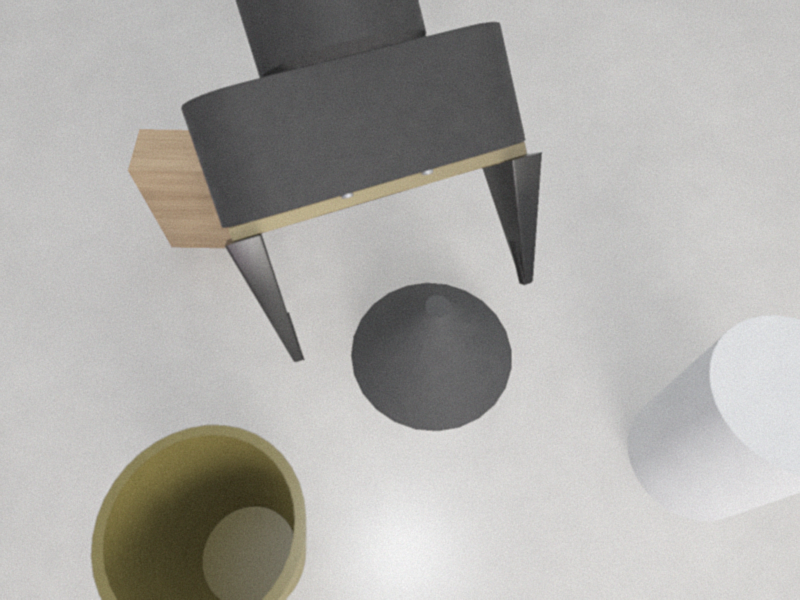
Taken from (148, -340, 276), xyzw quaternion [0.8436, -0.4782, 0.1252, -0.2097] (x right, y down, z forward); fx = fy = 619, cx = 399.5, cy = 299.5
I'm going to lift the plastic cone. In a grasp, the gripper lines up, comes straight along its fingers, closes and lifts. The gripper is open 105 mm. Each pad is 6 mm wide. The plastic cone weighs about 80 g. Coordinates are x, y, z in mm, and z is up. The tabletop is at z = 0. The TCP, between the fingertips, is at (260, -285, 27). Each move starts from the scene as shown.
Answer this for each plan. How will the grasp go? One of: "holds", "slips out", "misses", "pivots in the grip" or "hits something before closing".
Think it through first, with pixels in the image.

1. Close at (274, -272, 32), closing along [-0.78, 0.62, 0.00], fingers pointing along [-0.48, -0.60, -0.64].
Open fingertips: (296, 313) and (511, 244)
Their height above the table: 32 mm
Way in: clear.
Between the pads: nothing. They close 7 mm short of it.
Answer: misses

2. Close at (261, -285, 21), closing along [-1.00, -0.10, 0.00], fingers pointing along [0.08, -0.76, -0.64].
Open fingertips: (366, 425) and (461, 238)
Their height above the table: 21 mm
Way in: clear.
The fingers overlap it by 13 mm from their tips.
They meet a corner or a slope.
That's too steep for friction to hold.
Answer: slips out
